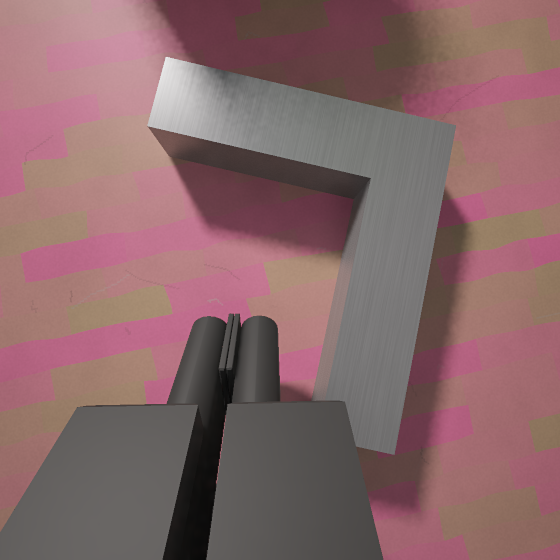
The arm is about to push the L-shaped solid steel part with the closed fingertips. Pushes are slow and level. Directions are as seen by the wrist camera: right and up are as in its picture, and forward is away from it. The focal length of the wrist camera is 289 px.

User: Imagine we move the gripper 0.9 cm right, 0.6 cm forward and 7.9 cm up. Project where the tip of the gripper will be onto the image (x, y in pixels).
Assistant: (266, 90)

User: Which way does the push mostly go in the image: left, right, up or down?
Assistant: up

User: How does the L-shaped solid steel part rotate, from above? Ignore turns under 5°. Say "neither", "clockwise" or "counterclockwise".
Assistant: clockwise

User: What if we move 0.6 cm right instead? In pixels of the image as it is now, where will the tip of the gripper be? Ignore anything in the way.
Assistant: (258, 342)

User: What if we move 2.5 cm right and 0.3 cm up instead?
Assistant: (320, 332)

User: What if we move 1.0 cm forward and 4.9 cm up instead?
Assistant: (241, 188)

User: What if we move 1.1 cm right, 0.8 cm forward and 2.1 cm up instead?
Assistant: (275, 272)

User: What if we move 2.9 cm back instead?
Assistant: (216, 372)
